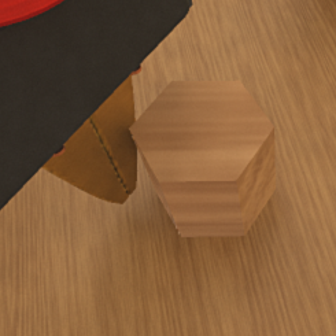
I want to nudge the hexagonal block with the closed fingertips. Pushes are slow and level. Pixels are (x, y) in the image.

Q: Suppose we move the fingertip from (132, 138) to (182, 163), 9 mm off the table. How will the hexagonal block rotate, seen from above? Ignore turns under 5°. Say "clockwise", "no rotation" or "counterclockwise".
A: no rotation
